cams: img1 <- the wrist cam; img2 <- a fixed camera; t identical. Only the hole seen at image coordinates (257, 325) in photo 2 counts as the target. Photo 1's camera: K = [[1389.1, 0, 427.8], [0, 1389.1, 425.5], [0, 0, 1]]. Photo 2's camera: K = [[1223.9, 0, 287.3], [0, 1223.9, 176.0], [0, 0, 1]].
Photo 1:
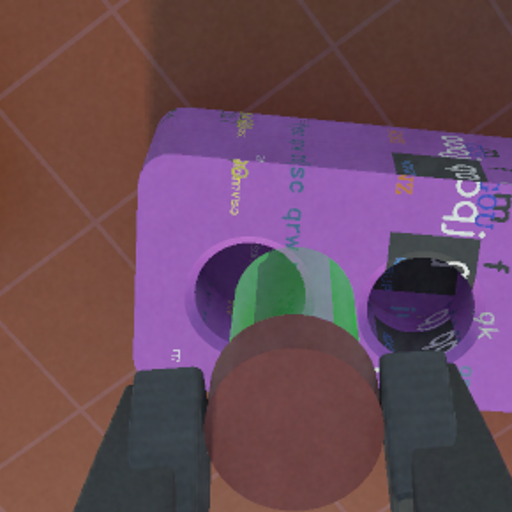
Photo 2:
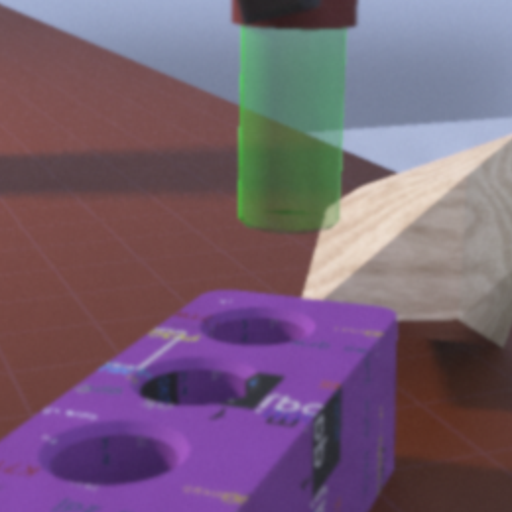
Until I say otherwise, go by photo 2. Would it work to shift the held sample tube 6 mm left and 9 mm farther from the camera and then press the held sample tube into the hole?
Yes. It's already straight, so go ahead.
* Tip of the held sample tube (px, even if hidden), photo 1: (294, 301)
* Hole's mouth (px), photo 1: (250, 298)
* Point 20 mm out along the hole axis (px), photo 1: (246, 345)
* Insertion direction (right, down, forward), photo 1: [-0.09, -0.44, 0.89]
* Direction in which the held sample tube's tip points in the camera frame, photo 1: [-0.09, -0.41, 0.91]
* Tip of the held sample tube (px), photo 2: (288, 222)
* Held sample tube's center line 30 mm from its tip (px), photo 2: (293, 51)
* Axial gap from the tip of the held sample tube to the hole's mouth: 22 mm
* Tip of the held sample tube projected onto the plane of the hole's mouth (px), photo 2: (288, 342)
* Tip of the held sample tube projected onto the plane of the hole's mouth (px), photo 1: (294, 252)
